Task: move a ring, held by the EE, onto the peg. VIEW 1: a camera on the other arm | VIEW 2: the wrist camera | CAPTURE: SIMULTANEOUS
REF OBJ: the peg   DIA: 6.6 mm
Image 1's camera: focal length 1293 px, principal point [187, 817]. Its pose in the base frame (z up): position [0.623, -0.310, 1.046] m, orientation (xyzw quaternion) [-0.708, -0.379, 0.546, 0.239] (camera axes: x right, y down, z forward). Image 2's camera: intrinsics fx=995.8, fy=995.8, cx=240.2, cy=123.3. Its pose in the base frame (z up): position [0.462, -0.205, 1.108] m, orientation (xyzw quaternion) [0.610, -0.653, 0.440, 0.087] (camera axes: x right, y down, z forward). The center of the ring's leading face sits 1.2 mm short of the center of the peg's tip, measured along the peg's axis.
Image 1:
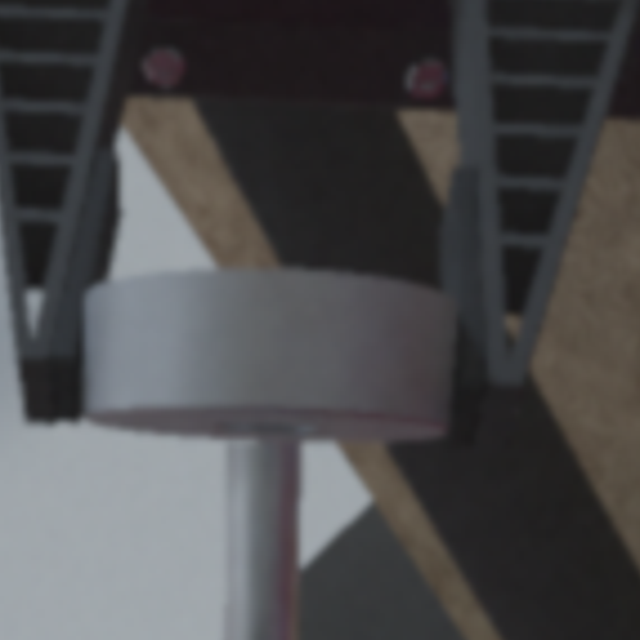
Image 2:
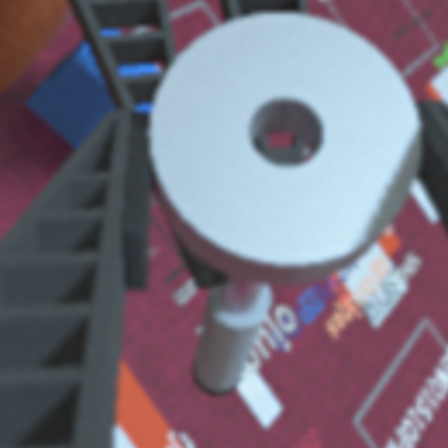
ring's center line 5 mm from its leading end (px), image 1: [267, 367]
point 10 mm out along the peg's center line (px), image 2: [287, 137]
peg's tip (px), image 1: [264, 443]
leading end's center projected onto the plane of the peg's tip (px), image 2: [276, 167]
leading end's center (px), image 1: [264, 428]
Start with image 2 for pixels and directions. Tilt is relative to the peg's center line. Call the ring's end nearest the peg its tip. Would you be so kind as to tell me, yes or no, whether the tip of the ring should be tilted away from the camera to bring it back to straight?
No
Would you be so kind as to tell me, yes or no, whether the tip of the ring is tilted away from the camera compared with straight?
Yes
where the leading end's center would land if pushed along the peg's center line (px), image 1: [264, 443]
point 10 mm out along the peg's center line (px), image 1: [266, 320]
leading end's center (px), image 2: [277, 163]
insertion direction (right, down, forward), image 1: [0.00, 0.96, 0.28]
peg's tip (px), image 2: [277, 173]
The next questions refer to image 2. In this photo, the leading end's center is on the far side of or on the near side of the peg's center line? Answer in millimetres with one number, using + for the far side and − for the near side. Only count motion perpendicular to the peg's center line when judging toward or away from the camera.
0.8
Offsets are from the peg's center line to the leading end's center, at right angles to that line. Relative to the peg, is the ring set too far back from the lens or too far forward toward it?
Too far back from the lens, 0.8 mm.
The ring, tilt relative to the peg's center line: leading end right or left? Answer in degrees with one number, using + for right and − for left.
0
